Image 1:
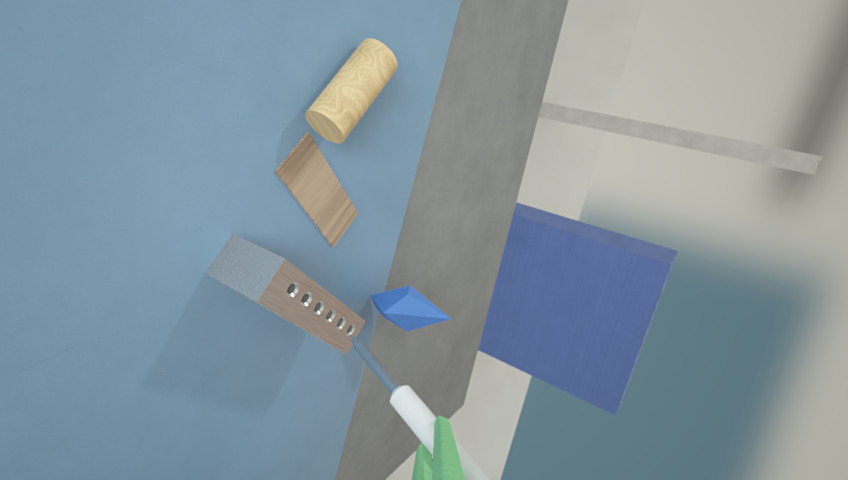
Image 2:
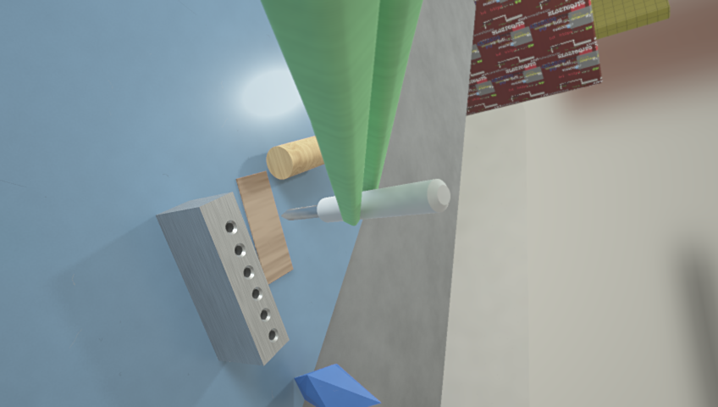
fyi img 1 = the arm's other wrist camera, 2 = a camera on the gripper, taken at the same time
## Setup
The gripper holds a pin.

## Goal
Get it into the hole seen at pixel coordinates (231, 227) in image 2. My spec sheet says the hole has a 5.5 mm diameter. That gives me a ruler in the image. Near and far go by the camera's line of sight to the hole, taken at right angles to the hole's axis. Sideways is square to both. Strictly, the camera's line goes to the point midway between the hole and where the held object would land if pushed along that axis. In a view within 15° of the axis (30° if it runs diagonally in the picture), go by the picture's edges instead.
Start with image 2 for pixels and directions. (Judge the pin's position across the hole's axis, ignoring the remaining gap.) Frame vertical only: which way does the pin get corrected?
Toward the bottom

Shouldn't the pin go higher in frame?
No

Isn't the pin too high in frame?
Yes

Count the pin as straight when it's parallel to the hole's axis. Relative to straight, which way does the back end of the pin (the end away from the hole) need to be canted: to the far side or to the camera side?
Far side

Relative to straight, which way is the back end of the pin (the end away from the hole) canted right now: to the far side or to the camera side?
Camera side

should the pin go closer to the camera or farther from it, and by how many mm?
farther from the camera, 7 mm

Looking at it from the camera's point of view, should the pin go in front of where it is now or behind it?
behind

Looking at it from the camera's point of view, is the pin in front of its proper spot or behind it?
front
